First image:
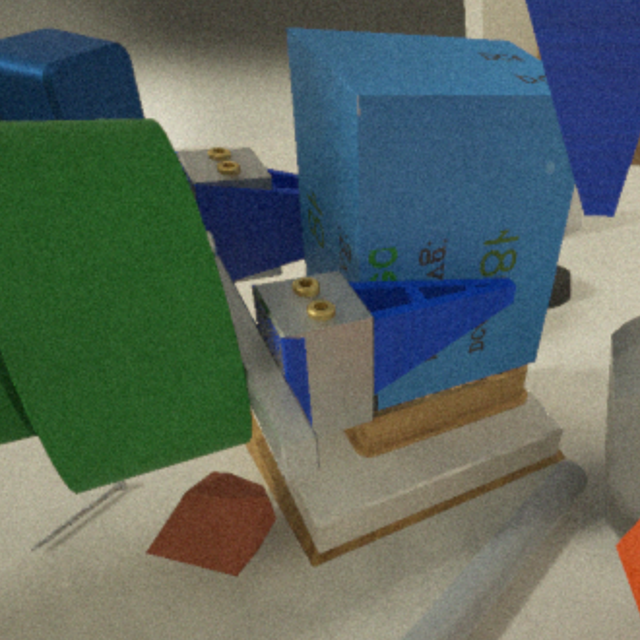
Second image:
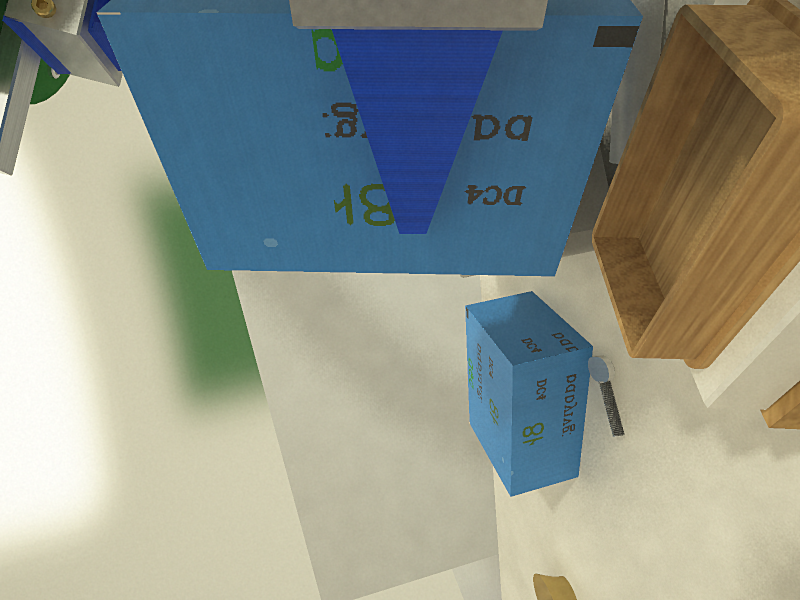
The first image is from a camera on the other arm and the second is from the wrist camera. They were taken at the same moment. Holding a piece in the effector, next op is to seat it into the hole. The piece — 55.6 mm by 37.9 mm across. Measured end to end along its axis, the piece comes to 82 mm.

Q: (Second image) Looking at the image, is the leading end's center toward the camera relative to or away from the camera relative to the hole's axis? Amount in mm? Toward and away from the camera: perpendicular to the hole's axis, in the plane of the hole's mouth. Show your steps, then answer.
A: The second image: leading end at [569, 123], hole at [654, 197]
The first image: leading end at [426, 347], hole at [425, 353]
Let g be the gap along the axis, d the offset away from the second image's camera, and s the offset downward in the second image
s ≈ -14.6 mm
In the second image it looks 18.1 mm out along the axis: 0.9 g + 0.43 d + 0.03 s = 18.1
In the first image it looks 0.2 mm across the axis (right is positive): 0.88 d + 0.47 s = 0.2
Solving: g = 16.8 mm, d = 8.0 mm
Answer: Away, 8.0 mm
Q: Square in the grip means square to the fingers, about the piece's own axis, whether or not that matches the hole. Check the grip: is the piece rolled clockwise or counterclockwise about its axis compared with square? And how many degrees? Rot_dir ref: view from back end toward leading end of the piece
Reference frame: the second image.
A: 0°
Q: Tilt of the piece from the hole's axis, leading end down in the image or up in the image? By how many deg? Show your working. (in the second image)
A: Leading end at [569, 123]
50 mm back along its center line: [338, 120]
If it were straight, that would be at [338, 120]
The difference has a component of 0.8 px down in the image
At about 4.88 px/mm, that's 0.8 / 4.88 = 0.2 mm
Its back end leans asin(0.2 / 50) = 0° that way
Answer: 0°
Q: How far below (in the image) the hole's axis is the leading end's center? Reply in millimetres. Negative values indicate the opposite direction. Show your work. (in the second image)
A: Leading end at [569, 123], hole at [654, 197]
Gap along the axis ≈ 16.6 mm
Pushed straight in, it lands at [647, 124]
Its miss has a component of 73.0 px up in the image
Scale that way ≈ 4.99 px/mm
Offset = 73.0 / 4.99 = 14.6 mm
Answer: -14.6
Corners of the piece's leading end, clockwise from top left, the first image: [310, 331], [475, 295], [535, 362], [361, 415]
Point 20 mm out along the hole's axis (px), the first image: [428, 306]
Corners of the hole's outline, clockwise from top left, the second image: [681, 13], [776, 118], [631, 351], [593, 236]
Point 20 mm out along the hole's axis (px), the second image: [557, 195]
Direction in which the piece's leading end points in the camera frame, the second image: [1.00, 0.02, -0.02]
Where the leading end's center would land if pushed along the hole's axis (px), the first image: [423, 387]
